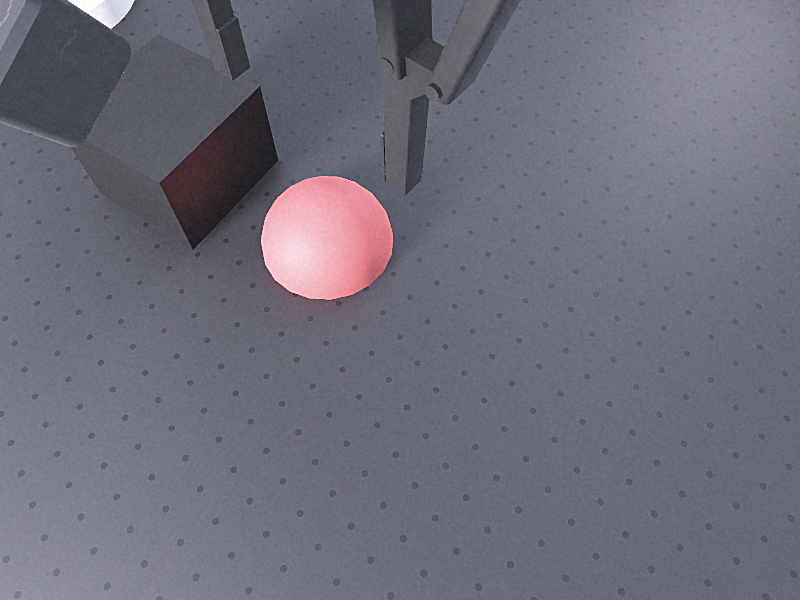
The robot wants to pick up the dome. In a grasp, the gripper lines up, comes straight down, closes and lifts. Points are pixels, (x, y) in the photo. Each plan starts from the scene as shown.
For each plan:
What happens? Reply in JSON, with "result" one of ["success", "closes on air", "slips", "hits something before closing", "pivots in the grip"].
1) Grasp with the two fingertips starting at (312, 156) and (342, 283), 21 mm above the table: {"result": "slips"}
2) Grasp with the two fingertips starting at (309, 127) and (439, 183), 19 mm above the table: {"result": "closes on air"}
